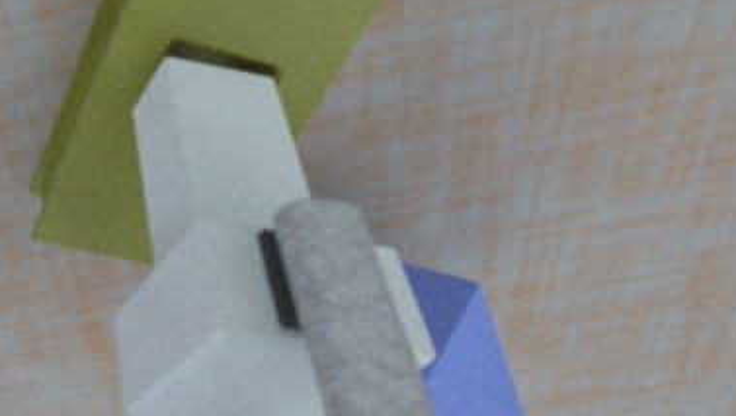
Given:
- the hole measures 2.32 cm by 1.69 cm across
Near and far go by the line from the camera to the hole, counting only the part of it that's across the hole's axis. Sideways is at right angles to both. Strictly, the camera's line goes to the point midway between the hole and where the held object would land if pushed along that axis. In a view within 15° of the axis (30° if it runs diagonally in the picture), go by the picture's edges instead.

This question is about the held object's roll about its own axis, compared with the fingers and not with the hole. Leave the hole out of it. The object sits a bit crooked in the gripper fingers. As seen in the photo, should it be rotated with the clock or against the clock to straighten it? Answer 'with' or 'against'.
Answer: against

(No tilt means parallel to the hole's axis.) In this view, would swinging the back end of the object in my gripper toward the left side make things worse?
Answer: Yes

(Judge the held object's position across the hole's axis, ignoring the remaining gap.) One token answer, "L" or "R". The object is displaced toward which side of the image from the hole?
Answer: L

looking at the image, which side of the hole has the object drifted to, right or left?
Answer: left

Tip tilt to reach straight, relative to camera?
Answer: 15° away from the camera.

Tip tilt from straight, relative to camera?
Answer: 15° toward the camera.

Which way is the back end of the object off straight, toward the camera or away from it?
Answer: Away from the camera, by 15°.

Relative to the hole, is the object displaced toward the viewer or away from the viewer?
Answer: Toward the viewer
